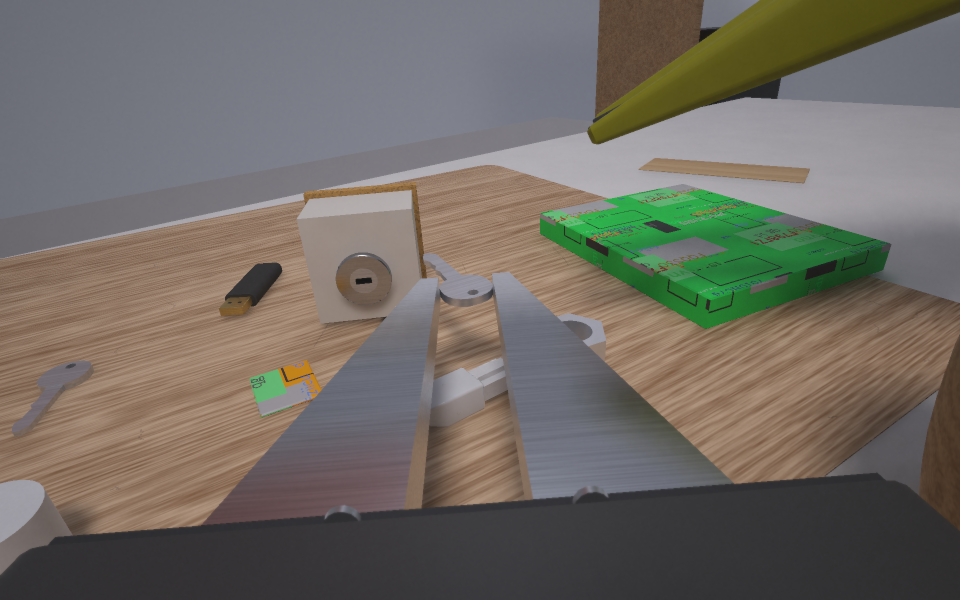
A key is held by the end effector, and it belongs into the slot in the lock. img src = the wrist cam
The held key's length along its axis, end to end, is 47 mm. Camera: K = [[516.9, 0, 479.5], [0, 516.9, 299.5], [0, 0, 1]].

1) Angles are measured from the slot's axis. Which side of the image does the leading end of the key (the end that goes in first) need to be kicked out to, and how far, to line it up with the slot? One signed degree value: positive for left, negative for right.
-21°

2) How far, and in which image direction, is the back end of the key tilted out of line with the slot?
21° to the right

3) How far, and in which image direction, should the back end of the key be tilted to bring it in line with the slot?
21° to the left

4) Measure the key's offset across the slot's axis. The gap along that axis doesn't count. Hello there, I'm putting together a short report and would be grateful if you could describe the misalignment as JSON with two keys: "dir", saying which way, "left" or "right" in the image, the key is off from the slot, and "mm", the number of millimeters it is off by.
{"dir": "right", "mm": 26.1}

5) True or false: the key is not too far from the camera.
True

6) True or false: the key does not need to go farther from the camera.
False

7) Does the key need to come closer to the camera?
No.
